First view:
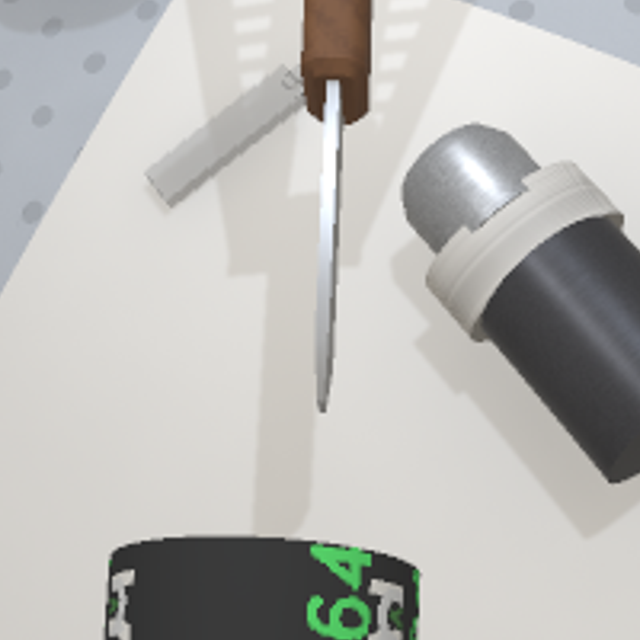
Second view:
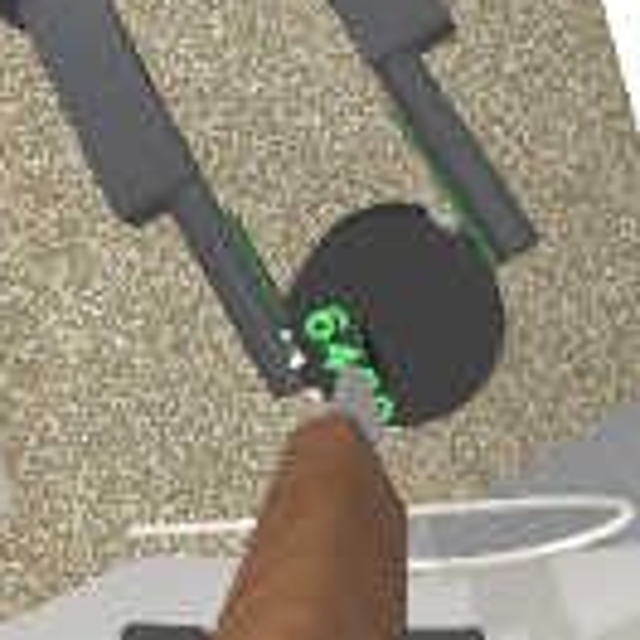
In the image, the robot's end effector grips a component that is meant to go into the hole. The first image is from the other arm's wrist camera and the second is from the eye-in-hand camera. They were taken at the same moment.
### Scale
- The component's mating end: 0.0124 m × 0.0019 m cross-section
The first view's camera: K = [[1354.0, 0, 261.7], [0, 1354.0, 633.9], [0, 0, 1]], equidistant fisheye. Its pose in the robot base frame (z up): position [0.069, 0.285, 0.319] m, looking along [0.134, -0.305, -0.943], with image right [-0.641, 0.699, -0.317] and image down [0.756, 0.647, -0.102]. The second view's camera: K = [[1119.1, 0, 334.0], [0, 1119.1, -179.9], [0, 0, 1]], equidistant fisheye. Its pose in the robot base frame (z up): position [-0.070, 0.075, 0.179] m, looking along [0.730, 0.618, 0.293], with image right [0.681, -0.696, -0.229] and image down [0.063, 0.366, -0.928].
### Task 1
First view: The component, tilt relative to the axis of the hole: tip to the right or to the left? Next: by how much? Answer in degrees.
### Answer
0°
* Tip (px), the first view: [321, 407]
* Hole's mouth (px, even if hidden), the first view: [313, 573]
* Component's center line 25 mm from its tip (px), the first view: [329, 246]
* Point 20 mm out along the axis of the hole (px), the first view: [319, 433]
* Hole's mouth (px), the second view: [371, 353]
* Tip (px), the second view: [365, 383]
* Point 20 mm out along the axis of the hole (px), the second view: [366, 377]
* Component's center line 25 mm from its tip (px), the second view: [358, 423]
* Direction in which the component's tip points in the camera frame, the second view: [0.07, 0.25, 0.97]
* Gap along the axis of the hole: 24 mm
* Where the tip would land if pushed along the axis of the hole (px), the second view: [370, 353]
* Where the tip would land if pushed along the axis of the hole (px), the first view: [313, 573]
